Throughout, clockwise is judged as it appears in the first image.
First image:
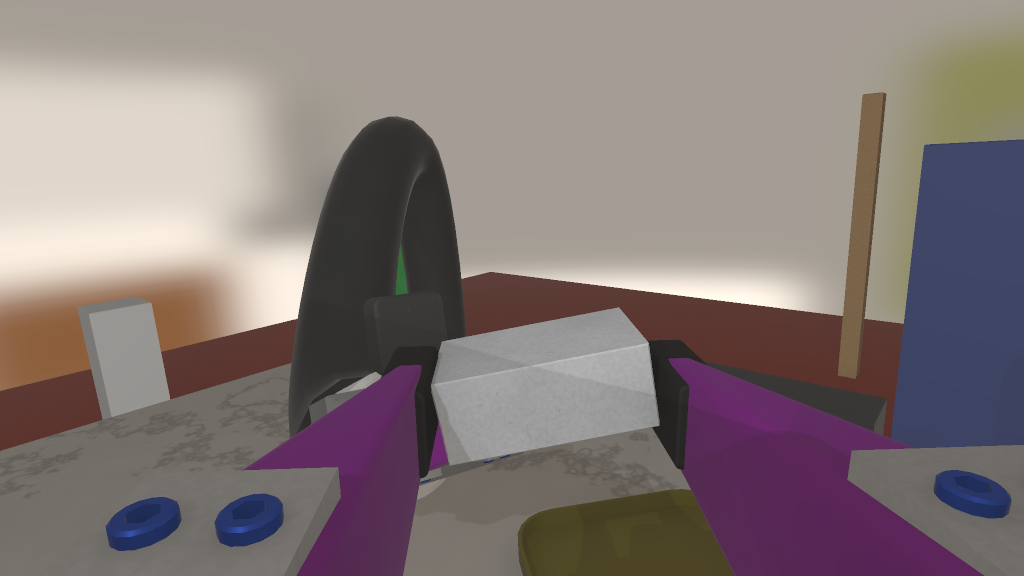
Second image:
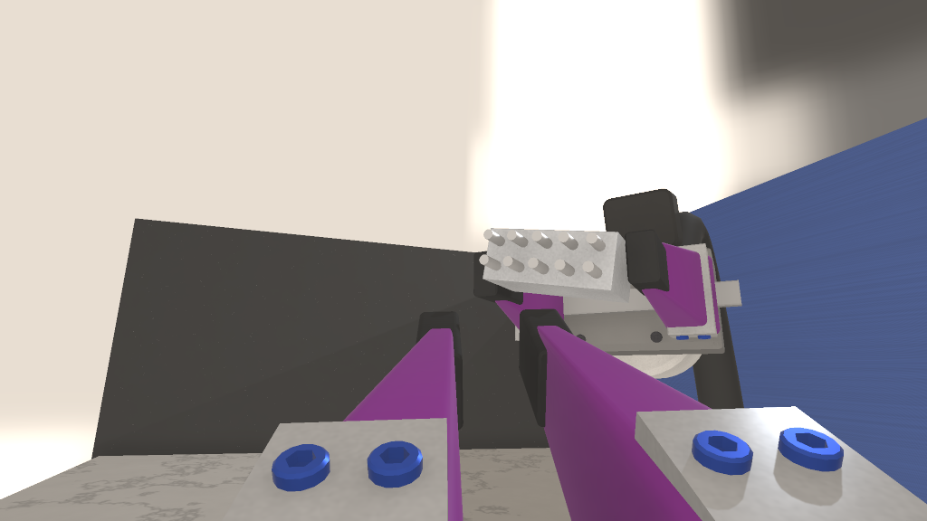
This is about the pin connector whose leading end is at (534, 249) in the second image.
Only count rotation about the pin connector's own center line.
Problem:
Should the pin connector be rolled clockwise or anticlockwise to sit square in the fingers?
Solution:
clockwise
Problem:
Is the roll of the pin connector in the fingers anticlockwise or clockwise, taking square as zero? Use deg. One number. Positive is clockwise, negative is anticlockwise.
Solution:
-10.1
